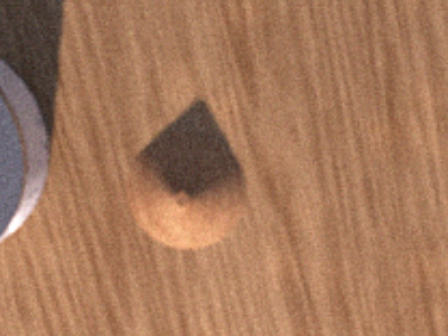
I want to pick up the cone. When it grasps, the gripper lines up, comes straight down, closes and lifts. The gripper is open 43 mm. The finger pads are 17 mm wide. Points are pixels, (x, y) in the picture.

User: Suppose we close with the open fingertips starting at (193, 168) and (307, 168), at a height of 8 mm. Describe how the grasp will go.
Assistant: A finger hits the cone on the way in.
